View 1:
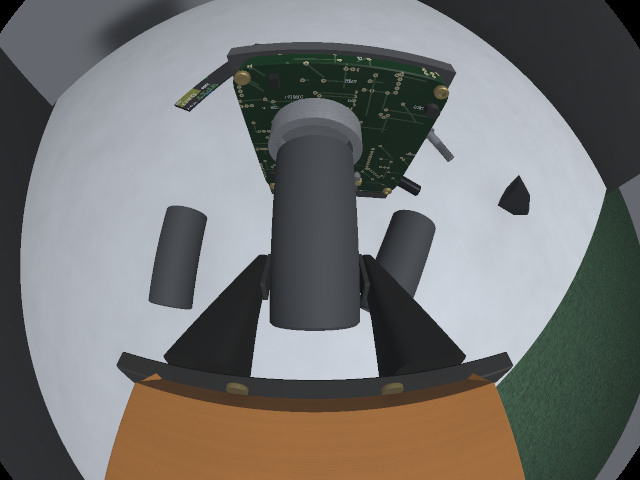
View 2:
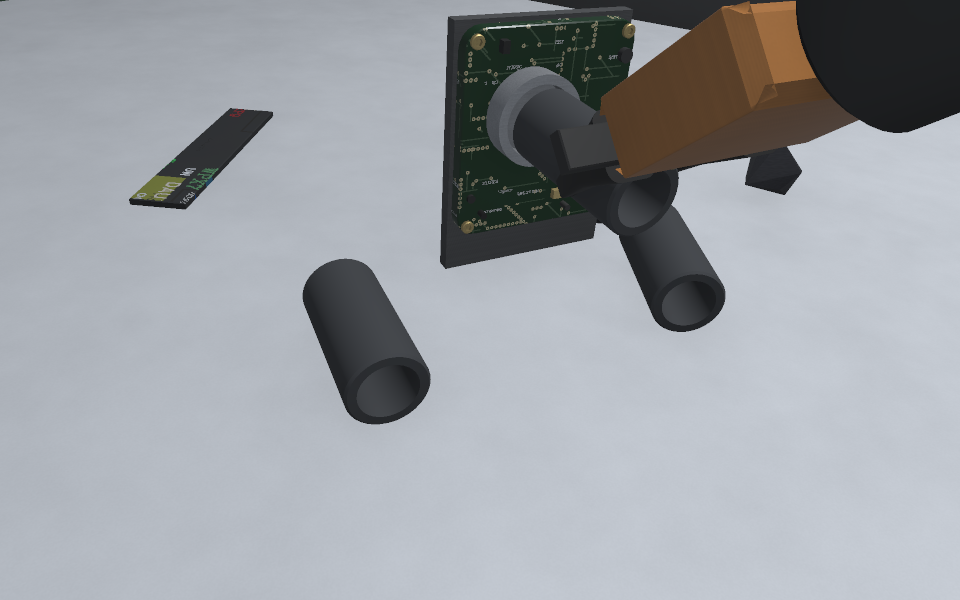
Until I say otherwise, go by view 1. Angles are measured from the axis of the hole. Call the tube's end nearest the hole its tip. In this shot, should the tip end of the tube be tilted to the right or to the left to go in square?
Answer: It should be tilted to the right.
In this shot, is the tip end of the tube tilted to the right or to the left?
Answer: It's tilted to the left.
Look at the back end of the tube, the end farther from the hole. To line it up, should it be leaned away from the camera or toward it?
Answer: Toward it
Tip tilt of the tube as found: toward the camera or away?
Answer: As found, the tip is tilted 3° toward the camera.
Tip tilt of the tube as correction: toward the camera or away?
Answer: As correction, the tip should be tilted 3° away from the camera.
